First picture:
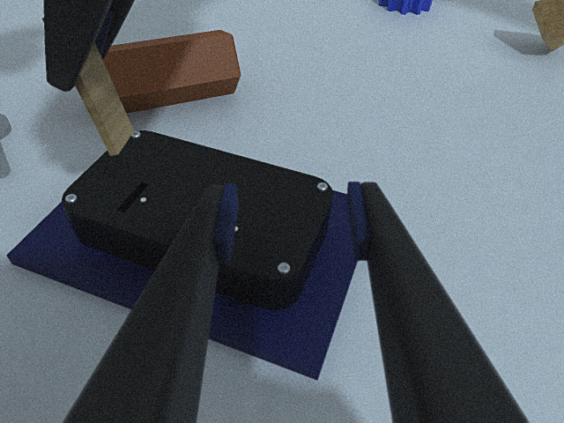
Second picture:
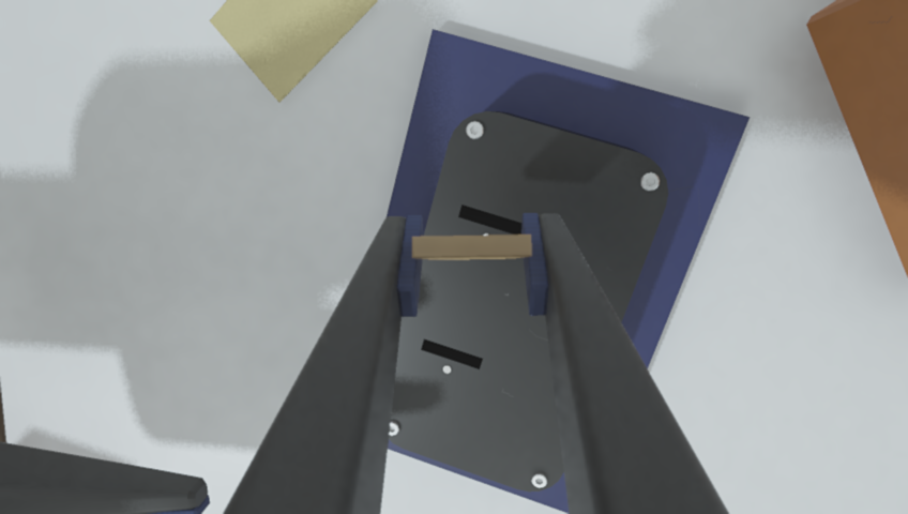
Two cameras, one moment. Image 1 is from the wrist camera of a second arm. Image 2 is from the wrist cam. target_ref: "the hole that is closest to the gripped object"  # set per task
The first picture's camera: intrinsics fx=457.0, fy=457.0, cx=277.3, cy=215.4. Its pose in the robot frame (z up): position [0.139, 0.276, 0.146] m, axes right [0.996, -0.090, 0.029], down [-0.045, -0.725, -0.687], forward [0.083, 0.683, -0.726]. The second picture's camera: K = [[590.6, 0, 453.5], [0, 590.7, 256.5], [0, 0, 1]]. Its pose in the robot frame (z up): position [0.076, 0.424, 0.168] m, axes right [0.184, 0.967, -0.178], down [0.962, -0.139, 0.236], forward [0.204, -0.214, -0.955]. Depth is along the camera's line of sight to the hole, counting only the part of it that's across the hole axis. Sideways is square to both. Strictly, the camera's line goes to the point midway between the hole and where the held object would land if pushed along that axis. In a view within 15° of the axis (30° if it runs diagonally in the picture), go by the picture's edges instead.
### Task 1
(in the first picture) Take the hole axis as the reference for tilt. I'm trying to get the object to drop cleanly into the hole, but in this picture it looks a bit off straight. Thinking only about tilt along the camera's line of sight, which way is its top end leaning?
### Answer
Away from the camera

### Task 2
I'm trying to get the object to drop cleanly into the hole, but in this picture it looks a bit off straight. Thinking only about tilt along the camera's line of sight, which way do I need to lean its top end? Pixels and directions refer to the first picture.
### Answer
Toward the camera

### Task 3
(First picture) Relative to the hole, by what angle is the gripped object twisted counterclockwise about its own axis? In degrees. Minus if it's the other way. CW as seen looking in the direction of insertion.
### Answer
18

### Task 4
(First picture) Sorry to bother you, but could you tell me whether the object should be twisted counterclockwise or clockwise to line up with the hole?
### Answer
Clockwise

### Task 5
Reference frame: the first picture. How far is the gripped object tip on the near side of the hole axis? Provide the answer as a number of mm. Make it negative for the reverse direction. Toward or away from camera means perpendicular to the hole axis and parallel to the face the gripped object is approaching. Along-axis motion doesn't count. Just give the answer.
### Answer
1.5

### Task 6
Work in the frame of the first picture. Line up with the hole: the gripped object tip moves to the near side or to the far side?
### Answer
far side

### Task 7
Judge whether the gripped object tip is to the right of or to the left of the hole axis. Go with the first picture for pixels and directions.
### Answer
right
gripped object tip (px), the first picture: x=122, y=143
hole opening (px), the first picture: x=133, y=197
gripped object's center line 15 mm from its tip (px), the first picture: x=103, y=101
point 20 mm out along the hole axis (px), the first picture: x=121, y=155
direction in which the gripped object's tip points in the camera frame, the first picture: [0.21, 0.78, 0.59]
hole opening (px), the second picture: x=491, y=220
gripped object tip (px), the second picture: x=473, y=252
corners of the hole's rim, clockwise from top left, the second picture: x=461, y=204, x=525, y=223, x=521, y=237, x=458, y=217
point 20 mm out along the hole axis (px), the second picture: x=480, y=237
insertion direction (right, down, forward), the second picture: [0.18, -0.24, 0.96]
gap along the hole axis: 25.8 mm
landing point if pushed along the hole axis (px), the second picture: x=488, y=228
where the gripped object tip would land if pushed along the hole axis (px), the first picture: x=137, y=198

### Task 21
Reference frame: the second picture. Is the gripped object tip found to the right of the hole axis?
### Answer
no

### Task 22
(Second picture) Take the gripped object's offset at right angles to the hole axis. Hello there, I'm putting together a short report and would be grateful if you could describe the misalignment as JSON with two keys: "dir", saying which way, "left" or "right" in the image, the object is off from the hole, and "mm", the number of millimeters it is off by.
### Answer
{"dir": "left", "mm": 0.6}
